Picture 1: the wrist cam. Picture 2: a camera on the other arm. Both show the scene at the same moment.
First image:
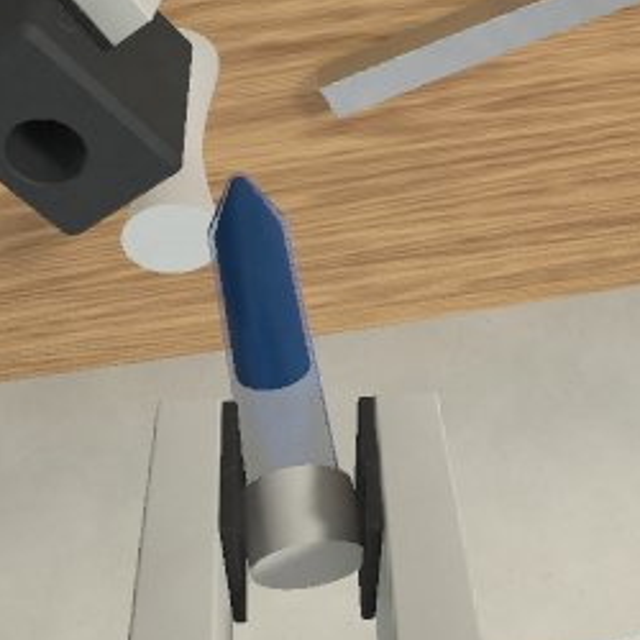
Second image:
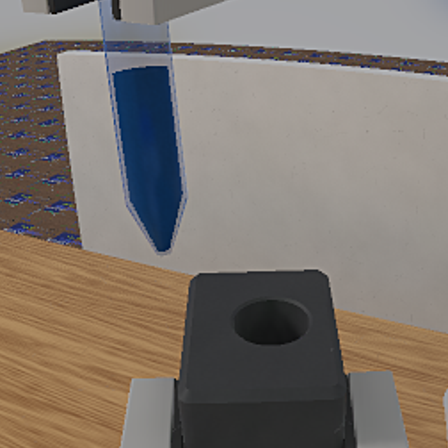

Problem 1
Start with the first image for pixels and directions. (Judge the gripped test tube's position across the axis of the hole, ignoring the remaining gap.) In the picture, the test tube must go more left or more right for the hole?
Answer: More left

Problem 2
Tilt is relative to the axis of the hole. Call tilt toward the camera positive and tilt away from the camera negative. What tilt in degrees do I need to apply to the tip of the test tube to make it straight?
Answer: -4°

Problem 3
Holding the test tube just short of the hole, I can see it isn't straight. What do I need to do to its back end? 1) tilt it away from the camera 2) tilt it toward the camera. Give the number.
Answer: 2

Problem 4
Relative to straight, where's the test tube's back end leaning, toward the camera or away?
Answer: It's leaning away from the camera.

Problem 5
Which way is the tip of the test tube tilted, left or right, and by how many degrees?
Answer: Left, 9 degrees

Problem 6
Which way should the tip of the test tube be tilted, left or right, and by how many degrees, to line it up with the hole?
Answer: Right, 9 degrees
